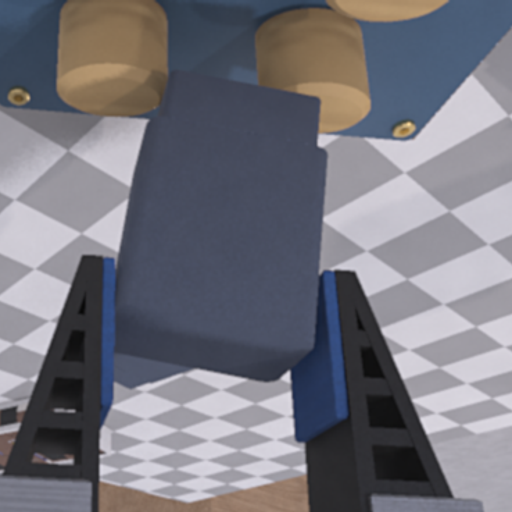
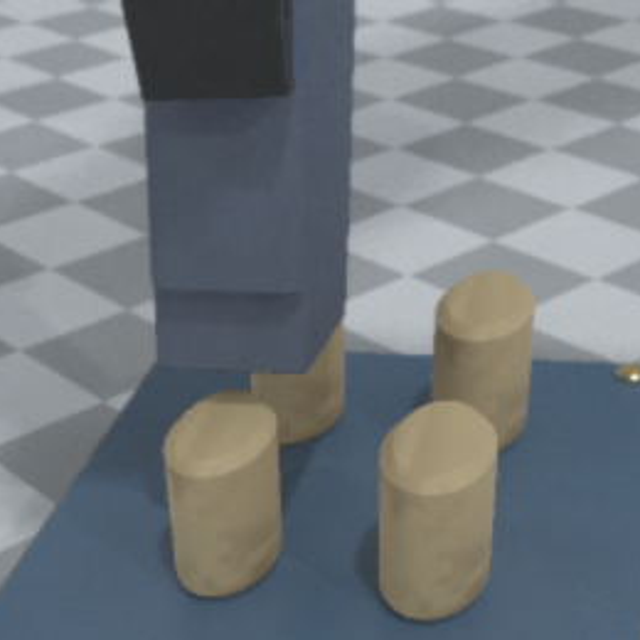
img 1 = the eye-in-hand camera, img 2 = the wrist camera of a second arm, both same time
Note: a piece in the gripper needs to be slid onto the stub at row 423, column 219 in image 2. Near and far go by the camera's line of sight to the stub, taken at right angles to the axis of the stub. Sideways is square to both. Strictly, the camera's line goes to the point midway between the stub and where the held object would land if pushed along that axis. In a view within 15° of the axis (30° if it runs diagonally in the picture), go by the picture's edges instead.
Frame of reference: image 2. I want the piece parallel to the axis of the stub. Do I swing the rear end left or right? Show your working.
Leading end at [255, 339]
30 mm back along its center line: [254, 109]
If it were straight, that would be at [242, 118]
The difference has a component of 12.7 px right
At about 7.96 px/mm, that's 12.7 / 7.96 = 1.6 mm
Its rear end leans asin(1.6 / 30) = 3° that way, so its leading end points left
Final answer: left
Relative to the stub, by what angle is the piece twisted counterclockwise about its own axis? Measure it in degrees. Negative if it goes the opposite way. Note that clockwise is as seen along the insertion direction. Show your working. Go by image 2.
Across its leading end, its midline runs from [184, 336] to [328, 342]
Matched to the stub, that would run from [184, 336] to [328, 343]
So it's rolled about 1° counterclockwise
Final answer: +1
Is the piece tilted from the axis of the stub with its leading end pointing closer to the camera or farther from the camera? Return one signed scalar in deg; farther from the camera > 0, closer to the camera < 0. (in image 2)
-8
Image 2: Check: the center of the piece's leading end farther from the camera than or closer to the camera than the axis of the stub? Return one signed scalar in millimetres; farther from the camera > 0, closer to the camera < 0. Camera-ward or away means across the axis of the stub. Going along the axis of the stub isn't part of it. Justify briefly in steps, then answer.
Image 2: leading end at [255, 339], stub at [219, 423]
Image 1: leading end at [230, 121], stub at [315, 115]
Let g be the gap along the axis, d the offset away from image 2's camera, and s the offset to the right in image 2
s ≈ 5.5 mm
In image 2 it looks 11.0 mm out along the axis: 0.88 g + 0.47 d - 0.01 s = 11.0
In image 1 it looks -15.5 mm across the axis (right is positive): -0.98 d + 0.19 s = -15.5
Solving: g = 3.5 mm, d = 16.9 mm
Final answer: +16.9
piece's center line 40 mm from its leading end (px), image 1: [206, 297]
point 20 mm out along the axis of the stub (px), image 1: [323, 200]
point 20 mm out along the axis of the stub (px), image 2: [208, 278]
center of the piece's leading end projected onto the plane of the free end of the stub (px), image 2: [256, 362]
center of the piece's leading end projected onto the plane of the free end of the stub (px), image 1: [229, 106]
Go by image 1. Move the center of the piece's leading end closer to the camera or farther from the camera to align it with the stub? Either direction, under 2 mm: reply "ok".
farther
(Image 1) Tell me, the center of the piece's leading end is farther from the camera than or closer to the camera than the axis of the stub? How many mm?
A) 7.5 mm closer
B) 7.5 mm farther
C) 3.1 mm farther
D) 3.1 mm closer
A
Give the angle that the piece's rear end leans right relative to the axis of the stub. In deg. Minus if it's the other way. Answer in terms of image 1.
-8
